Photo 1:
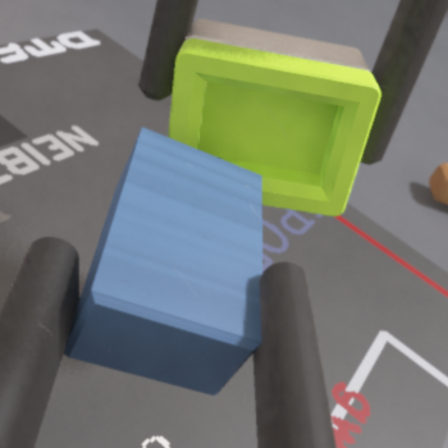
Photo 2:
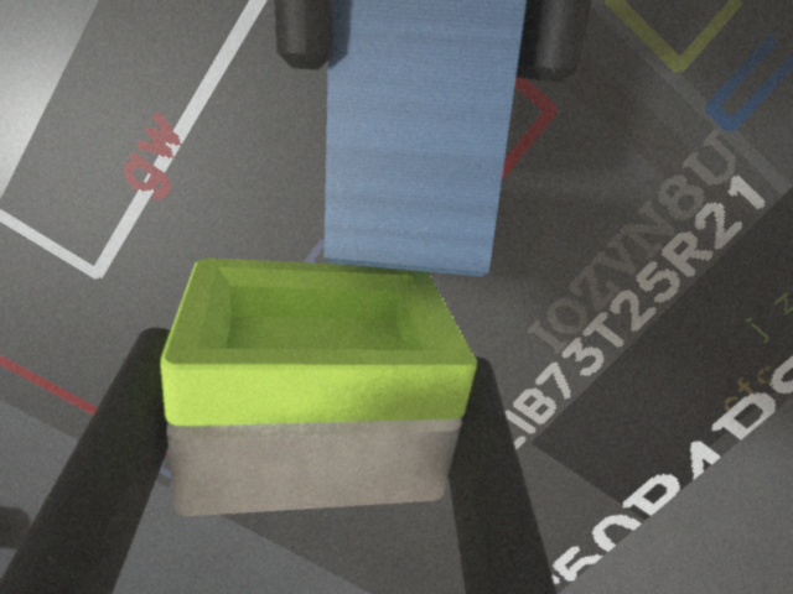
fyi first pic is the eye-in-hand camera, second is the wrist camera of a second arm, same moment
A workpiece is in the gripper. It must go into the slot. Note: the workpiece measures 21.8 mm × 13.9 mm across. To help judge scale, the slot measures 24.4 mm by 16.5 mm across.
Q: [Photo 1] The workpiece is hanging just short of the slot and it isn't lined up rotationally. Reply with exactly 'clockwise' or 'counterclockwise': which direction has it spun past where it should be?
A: clockwise
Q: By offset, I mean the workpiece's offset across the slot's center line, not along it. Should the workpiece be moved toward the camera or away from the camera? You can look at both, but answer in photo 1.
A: toward the camera
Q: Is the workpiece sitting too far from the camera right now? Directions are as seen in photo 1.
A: Yes
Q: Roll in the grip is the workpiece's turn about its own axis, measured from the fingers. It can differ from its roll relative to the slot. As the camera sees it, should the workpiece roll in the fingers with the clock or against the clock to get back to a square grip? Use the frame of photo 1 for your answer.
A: against the clock
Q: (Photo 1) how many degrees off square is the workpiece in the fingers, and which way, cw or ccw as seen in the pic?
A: 16° cw
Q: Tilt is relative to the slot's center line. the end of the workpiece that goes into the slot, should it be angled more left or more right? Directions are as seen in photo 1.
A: right
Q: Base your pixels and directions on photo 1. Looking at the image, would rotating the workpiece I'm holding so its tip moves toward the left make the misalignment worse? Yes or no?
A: Yes
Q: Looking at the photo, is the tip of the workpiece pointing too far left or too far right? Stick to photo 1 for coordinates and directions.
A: It's pointing too far left.
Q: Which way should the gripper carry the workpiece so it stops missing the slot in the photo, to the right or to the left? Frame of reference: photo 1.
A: It should carry it to the right.
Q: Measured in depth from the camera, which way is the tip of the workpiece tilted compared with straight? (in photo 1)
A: Toward the camera
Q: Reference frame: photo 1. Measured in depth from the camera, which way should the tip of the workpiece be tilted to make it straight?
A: Away from the camera
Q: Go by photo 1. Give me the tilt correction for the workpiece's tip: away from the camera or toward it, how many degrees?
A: Away from the camera, 8°
